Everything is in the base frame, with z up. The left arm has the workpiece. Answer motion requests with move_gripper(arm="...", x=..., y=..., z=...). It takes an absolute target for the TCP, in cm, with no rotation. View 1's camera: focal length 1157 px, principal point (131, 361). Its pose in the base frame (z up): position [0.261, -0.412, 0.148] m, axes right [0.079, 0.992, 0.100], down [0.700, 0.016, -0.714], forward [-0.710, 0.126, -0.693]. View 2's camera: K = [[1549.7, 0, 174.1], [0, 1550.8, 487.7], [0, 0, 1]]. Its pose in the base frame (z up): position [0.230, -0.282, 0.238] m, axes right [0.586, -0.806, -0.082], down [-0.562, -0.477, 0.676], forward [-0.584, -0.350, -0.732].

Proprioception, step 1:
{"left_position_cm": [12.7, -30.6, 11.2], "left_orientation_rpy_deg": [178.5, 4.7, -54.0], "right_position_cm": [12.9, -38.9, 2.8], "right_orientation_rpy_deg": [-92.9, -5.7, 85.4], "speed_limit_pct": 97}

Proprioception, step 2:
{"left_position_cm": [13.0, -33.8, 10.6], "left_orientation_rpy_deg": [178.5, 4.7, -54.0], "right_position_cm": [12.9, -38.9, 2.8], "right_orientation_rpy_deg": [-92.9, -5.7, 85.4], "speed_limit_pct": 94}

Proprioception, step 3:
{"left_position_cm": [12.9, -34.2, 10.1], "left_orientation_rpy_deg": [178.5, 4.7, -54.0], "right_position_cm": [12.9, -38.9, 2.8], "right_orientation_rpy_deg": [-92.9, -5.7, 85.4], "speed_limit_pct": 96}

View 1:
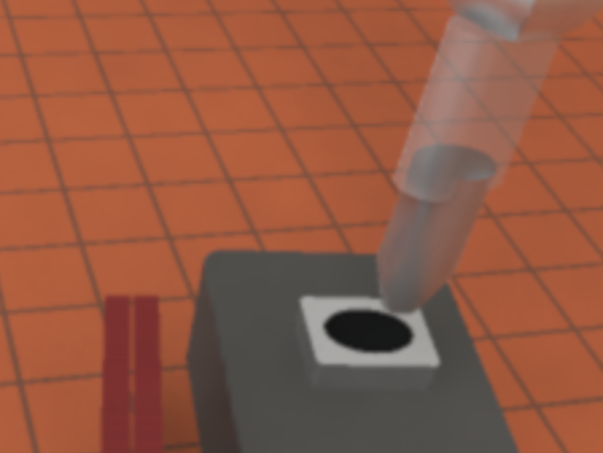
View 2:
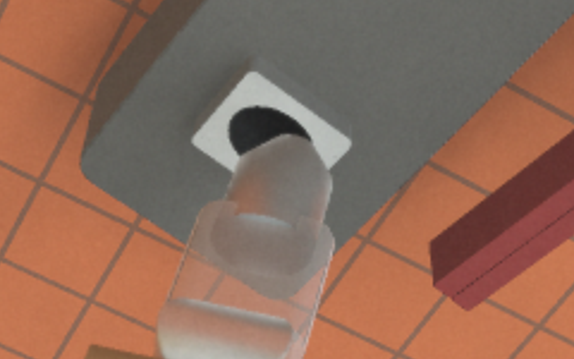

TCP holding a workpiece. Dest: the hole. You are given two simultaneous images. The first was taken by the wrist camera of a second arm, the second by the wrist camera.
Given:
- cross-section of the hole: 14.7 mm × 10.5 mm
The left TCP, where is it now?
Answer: [12.9, -34.2, 10.1]
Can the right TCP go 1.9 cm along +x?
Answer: move_gripper(arm="right", x=14.8, y=-38.9, z=2.8)
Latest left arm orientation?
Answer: [178.5, 4.7, -54.0]
